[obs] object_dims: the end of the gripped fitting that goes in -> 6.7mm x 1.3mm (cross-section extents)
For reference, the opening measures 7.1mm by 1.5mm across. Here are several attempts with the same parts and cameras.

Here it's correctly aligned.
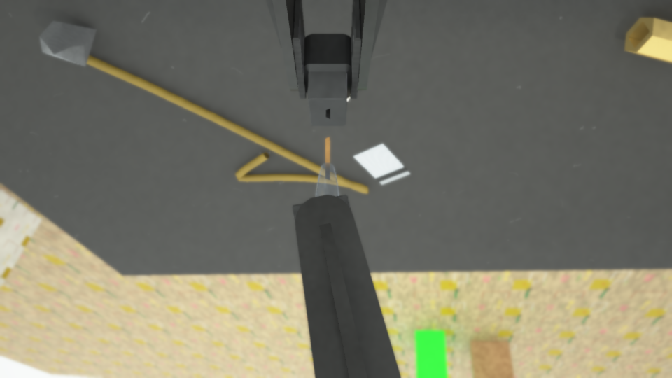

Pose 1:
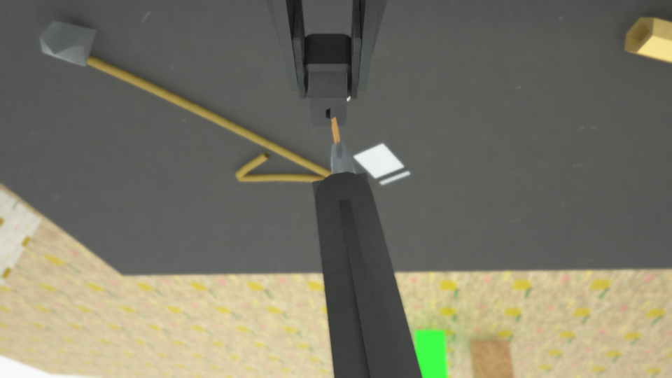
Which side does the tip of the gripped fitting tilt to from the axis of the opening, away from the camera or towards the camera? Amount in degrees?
1° away
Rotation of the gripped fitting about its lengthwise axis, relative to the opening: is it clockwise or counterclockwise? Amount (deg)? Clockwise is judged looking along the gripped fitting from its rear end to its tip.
0°
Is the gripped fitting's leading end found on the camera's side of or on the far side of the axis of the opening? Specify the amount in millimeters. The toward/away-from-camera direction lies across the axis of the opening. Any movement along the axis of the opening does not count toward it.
0.1 mm to the far side
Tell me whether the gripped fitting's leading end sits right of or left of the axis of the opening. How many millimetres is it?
1.8 mm right
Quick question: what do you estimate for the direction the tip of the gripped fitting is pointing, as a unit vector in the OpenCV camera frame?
[-0.17, -0.93, 0.33]

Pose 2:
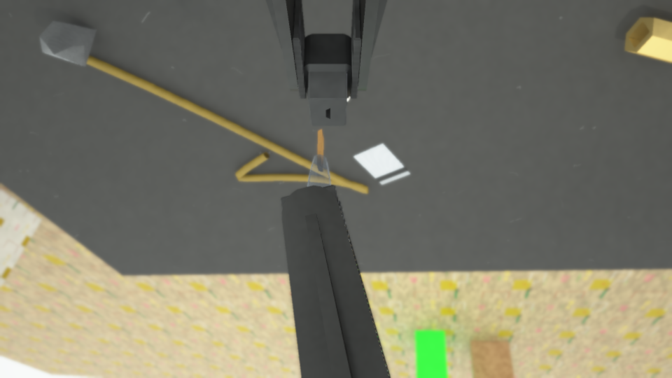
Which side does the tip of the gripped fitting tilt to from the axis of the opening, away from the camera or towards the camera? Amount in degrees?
1° away
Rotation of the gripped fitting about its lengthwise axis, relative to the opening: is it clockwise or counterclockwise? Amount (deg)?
4° counterclockwise
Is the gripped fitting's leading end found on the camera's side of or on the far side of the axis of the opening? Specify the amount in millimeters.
0.1 mm to the far side
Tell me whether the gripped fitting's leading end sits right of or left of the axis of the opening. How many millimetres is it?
2.2 mm left
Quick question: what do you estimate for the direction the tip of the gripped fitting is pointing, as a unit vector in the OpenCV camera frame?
[0.01, -0.94, 0.34]

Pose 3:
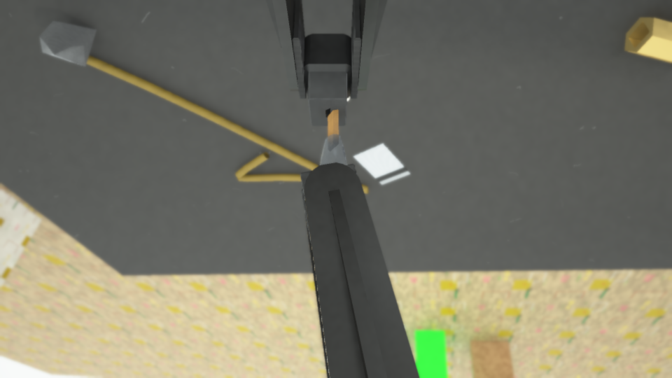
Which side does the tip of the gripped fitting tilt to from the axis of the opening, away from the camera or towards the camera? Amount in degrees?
0°
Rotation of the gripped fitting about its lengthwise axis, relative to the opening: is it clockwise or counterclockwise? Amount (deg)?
23° clockwise
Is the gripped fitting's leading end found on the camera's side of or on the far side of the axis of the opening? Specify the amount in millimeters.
0.7 mm to the camera's side
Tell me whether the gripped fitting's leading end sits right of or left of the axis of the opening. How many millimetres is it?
1.4 mm right
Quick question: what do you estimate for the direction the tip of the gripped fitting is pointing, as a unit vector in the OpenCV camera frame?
[-0.01, -0.95, 0.32]

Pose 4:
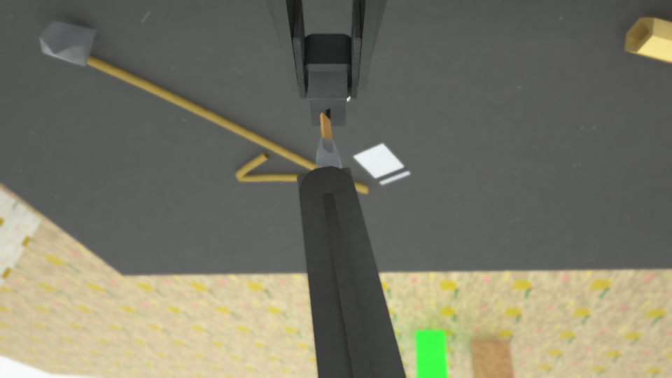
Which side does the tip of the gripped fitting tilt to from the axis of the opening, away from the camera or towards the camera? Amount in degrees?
1° towards
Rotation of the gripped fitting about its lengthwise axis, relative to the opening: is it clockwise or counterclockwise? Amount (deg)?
22° counterclockwise
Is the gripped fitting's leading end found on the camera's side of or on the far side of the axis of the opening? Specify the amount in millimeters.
1.4 mm to the far side
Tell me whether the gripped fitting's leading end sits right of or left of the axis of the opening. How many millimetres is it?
1.1 mm left
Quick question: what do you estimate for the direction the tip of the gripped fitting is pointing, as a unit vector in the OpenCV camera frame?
[-0.09, -0.95, 0.31]

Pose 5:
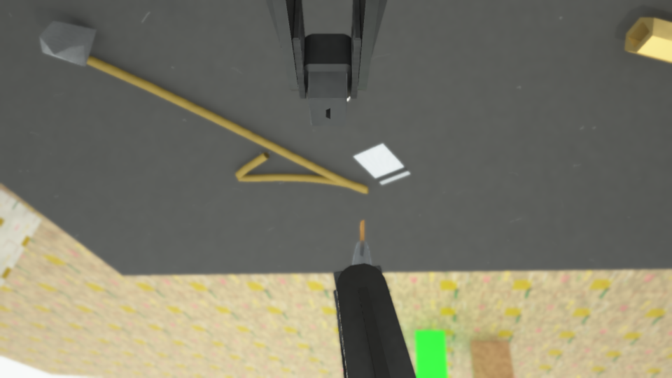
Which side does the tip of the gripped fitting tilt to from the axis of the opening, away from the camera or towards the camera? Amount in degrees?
16° away
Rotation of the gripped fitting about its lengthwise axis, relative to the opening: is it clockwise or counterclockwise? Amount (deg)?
0°
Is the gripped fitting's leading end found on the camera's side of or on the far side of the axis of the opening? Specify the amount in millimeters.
33.0 mm to the far side
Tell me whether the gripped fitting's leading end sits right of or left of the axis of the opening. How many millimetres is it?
11.4 mm right
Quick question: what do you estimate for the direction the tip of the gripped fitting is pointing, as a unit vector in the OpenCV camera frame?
[0.05, -0.82, 0.57]

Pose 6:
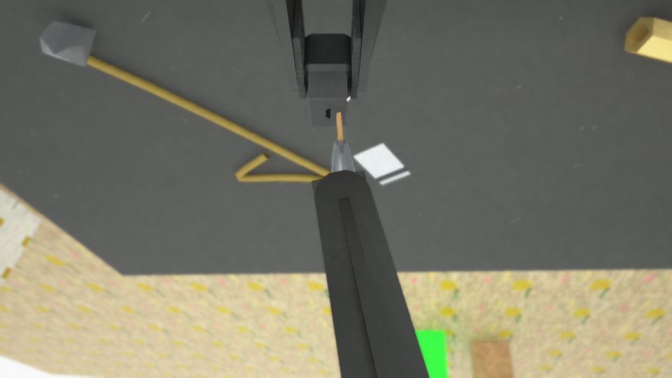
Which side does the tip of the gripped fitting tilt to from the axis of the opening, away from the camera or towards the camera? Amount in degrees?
13° towards
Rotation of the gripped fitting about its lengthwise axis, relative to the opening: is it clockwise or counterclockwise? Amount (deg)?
0°
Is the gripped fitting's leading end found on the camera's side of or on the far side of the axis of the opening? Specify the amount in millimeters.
3.4 mm to the camera's side
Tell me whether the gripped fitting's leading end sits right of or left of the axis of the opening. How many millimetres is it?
3.3 mm right
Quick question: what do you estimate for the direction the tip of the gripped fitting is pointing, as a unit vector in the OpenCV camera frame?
[-0.08, -0.99, 0.10]

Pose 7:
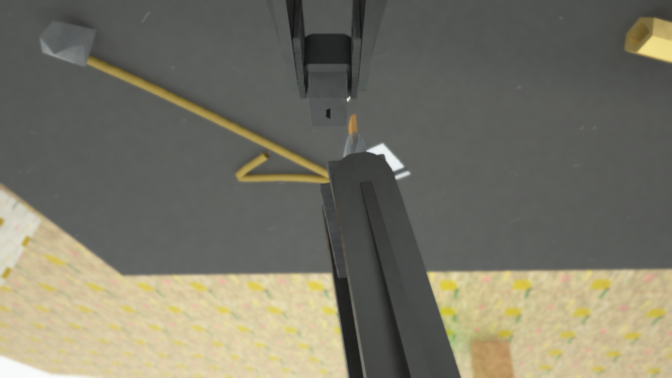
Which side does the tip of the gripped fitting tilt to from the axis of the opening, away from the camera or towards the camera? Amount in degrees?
21° away
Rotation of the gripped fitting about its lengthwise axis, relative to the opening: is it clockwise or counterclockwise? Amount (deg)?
8° clockwise
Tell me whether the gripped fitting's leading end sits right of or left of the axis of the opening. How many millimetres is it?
7.5 mm right
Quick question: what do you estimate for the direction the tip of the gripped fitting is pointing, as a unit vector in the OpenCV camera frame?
[-0.03, -0.77, 0.64]
